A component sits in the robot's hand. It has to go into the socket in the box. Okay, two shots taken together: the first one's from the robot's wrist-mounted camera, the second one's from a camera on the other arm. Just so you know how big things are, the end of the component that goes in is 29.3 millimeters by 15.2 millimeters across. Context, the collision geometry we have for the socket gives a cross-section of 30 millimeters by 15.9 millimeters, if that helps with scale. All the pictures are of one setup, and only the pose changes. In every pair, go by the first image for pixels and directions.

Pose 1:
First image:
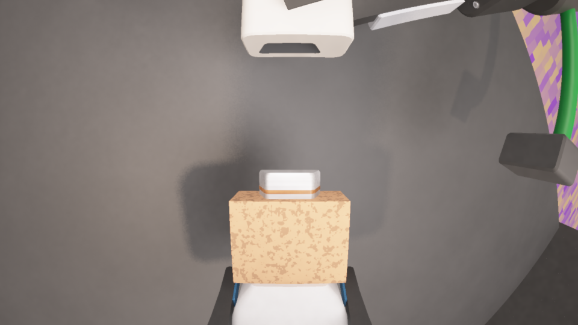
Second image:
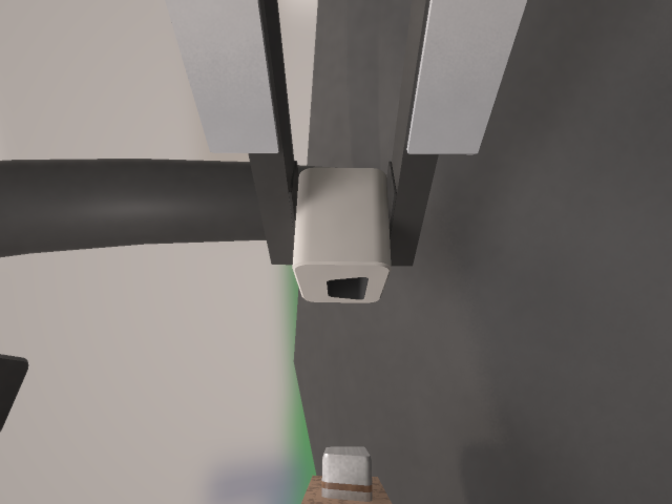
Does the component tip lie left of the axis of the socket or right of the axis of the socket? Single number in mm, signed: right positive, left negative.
-0.1
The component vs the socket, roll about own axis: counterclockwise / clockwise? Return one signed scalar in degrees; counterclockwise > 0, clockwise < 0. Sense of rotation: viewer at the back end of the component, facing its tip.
0
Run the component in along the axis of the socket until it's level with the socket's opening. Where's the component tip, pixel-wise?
(289, 48)

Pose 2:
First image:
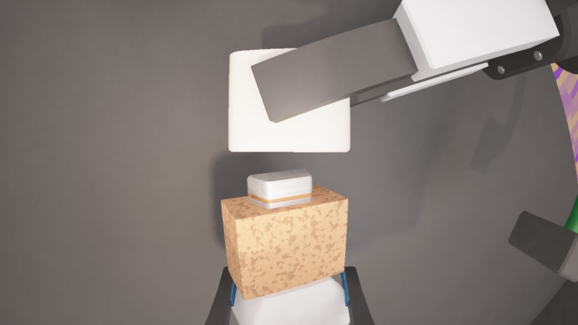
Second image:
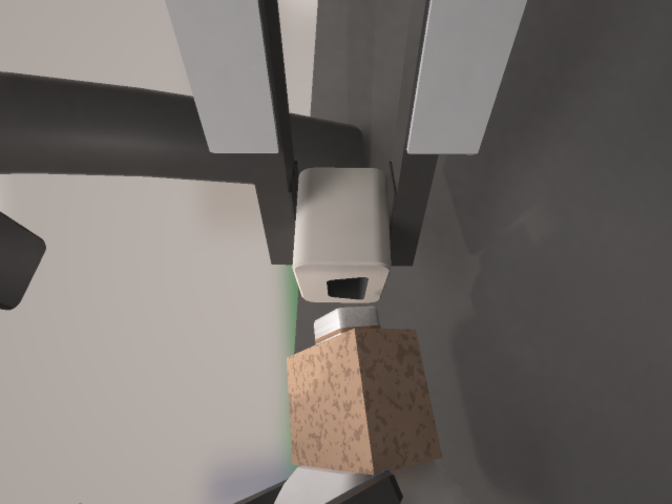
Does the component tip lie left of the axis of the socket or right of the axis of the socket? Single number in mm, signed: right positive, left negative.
-0.3
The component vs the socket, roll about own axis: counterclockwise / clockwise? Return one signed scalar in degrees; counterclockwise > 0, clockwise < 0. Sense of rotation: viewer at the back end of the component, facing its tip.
-32
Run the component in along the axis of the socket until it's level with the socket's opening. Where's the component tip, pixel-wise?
(283, 150)

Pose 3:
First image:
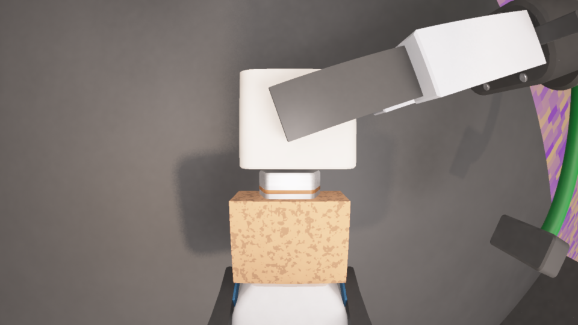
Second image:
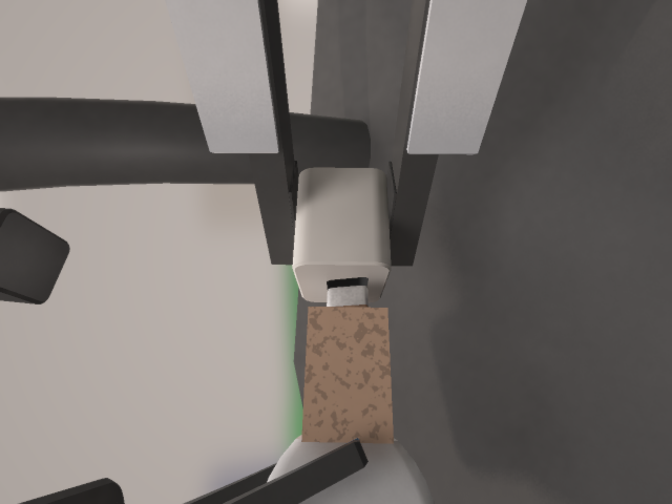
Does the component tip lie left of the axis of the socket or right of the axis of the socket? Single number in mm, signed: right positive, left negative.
0.0
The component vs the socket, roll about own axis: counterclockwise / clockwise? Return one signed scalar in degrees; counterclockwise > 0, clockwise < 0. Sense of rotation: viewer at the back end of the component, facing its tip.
0
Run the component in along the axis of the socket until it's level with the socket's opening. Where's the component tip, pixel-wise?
(289, 165)

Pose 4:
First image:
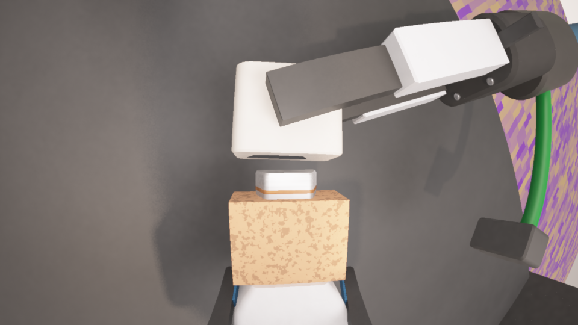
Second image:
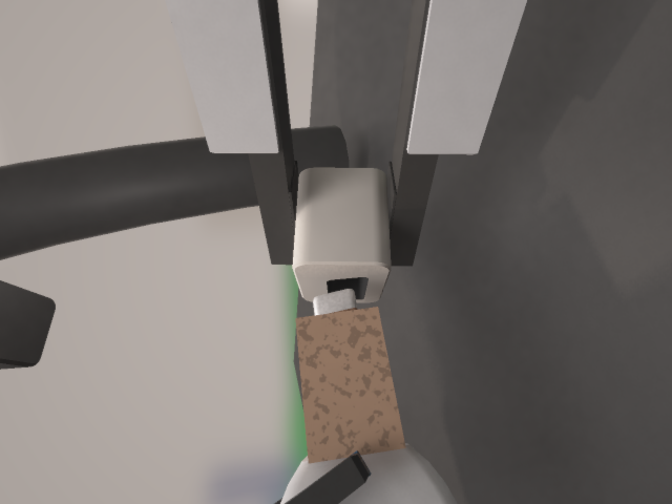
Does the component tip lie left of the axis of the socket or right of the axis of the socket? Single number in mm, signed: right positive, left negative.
4.6
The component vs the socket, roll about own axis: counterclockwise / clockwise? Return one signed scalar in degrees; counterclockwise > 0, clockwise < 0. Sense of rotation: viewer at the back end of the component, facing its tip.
0
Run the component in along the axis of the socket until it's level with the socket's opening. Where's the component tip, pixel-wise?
(287, 156)

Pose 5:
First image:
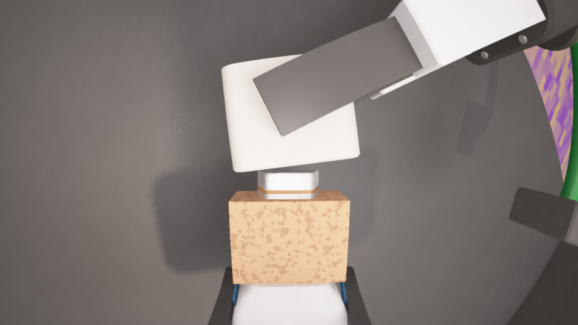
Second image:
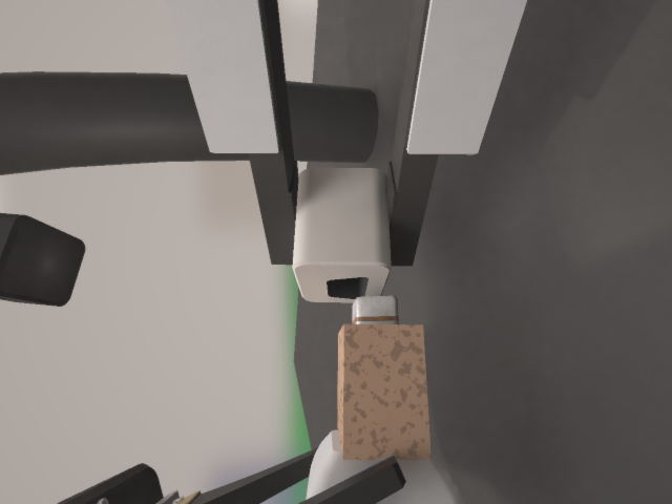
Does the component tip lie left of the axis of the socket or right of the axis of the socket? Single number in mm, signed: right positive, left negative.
-0.3
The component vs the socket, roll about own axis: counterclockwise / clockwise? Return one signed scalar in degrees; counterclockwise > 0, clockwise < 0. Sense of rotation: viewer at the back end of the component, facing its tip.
-2
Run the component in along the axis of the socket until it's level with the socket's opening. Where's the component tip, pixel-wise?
(287, 161)
